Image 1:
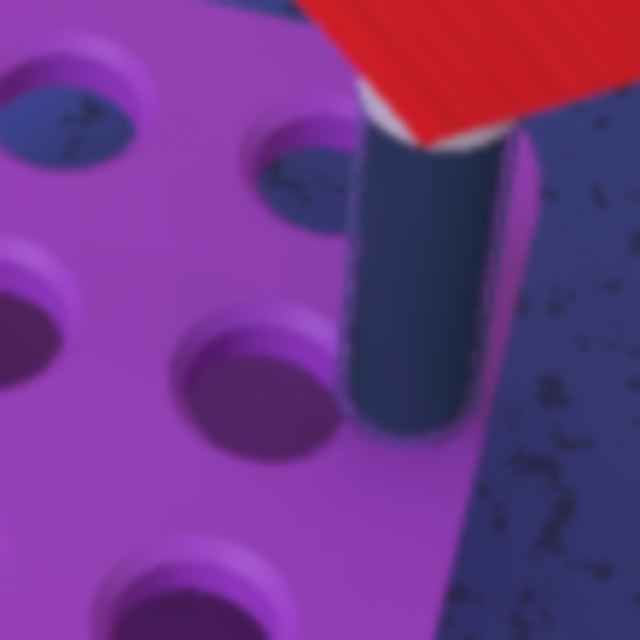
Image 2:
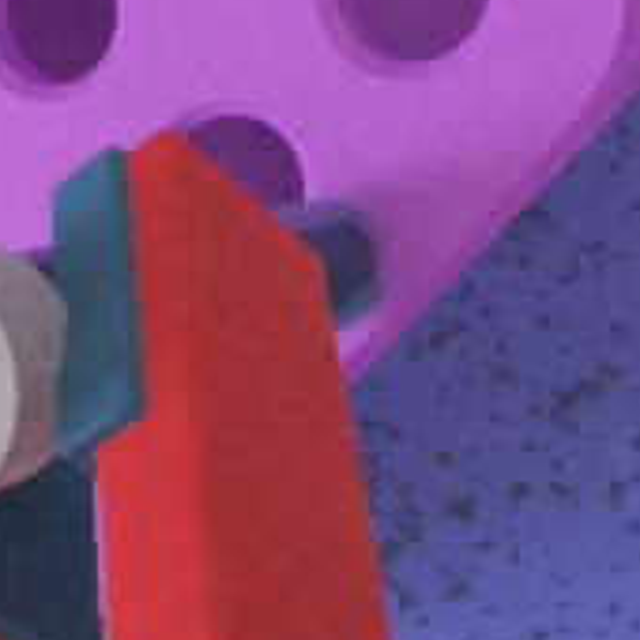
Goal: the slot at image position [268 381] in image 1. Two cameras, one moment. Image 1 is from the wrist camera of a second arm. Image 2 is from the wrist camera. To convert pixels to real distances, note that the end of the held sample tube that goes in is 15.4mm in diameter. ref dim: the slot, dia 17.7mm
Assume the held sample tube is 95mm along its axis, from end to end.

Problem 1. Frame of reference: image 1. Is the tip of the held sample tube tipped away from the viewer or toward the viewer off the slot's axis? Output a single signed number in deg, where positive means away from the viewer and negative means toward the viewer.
-3

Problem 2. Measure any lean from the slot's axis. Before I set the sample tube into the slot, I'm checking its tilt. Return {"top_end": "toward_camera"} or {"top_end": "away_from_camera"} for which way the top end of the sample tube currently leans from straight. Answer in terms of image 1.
{"top_end": "away_from_camera"}
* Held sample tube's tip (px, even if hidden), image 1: (405, 396)
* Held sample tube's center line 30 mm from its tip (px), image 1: (428, 209)
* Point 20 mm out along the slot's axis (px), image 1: (284, 268)
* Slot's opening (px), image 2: (228, 191)
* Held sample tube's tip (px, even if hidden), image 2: (325, 265)
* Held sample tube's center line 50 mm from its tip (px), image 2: (155, 313)
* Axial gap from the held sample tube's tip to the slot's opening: 0.7 mm
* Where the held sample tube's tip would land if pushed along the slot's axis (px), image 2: (327, 264)
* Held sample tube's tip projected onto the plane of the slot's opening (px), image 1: (404, 400)

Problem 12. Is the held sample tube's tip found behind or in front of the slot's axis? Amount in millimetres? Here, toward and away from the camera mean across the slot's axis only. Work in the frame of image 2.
In front, 7.6 mm

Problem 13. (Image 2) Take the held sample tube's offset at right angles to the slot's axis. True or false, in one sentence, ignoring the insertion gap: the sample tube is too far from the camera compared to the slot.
False, it is not too far from the camera.
